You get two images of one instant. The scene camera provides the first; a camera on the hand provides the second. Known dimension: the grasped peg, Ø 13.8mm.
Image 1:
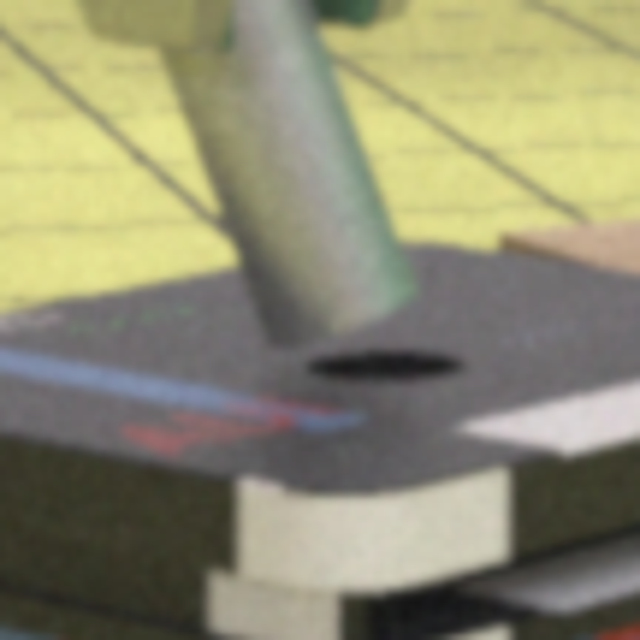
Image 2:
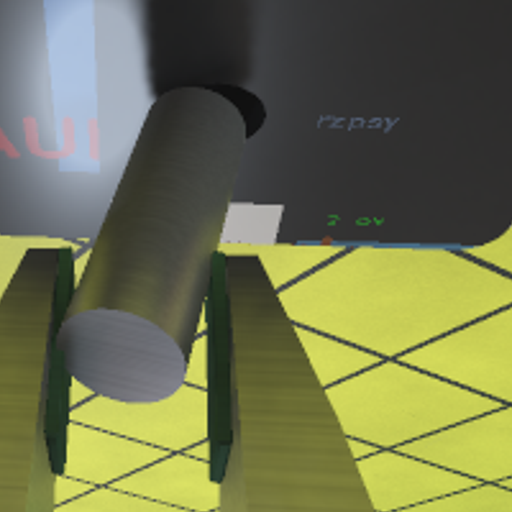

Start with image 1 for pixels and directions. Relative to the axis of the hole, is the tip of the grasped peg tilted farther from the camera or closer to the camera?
Closer
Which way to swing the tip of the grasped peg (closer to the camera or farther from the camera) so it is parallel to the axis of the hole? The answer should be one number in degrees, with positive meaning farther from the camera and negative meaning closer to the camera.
2
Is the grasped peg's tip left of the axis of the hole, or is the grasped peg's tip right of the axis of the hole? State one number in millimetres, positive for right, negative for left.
-3.6
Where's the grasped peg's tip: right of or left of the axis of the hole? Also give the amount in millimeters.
3.6 mm left
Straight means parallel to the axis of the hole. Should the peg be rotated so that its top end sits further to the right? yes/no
yes
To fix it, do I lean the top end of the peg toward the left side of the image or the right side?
Right side
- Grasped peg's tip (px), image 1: (344, 319)
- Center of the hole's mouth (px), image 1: (386, 366)
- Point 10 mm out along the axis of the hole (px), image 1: (386, 252)
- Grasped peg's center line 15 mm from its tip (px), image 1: (284, 159)
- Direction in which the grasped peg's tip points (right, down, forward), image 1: [0.34, 0.94, 0.07]
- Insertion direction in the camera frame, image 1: [-0.01, 1.00, 0.08]
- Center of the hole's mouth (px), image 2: (214, 116)
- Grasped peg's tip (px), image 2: (195, 130)
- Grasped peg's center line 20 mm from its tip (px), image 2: (164, 223)
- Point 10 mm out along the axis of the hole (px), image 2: (216, 174)
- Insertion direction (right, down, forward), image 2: [0.08, -0.80, 0.60]
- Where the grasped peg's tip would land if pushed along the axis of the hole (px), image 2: (194, 106)
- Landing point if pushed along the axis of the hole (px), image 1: (344, 368)
